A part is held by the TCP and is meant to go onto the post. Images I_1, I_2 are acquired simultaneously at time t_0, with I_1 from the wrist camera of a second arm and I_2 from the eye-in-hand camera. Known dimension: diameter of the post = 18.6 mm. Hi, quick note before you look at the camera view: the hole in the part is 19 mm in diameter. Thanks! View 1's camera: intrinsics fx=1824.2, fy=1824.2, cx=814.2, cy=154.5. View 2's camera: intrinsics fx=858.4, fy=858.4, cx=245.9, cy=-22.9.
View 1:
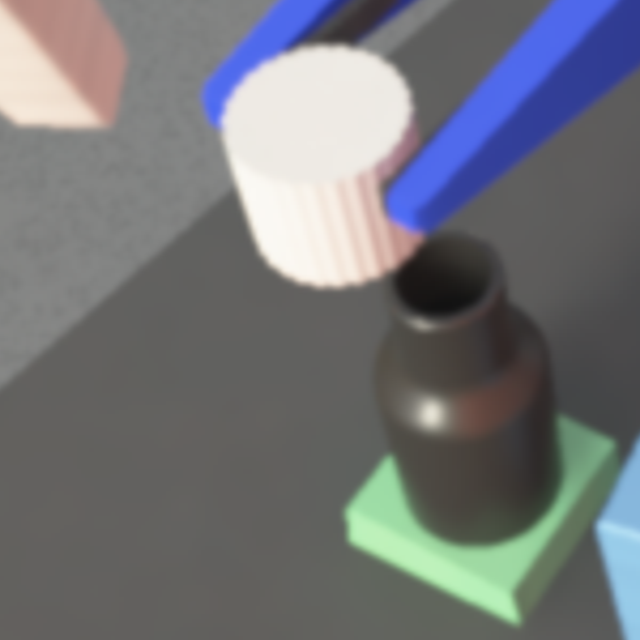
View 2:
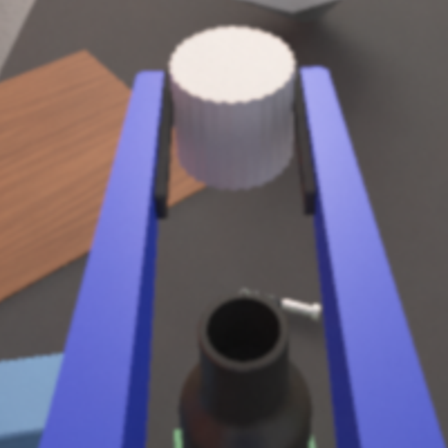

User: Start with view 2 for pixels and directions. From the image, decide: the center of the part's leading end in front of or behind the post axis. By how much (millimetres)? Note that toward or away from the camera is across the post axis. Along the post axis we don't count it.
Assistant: behind, 16 mm
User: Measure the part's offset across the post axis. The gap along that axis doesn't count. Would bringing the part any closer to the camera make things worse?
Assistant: No
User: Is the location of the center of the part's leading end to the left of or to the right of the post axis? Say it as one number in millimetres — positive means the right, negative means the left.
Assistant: -1
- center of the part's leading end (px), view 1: [343, 215]
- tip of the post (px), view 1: [443, 276]
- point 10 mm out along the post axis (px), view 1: [435, 237]
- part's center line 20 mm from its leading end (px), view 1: [318, 118]
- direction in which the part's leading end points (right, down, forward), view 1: [-0.04, 0.63, 0.77]
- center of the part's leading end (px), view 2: [234, 147]
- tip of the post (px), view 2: [243, 328]
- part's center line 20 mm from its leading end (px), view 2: [232, 66]
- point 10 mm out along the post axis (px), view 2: [243, 295]
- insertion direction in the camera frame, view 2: [0.01, 0.86, 0.52]
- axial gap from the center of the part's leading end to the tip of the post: 34 mm
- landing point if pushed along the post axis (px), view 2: [237, 264]
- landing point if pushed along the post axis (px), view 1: [380, 354]
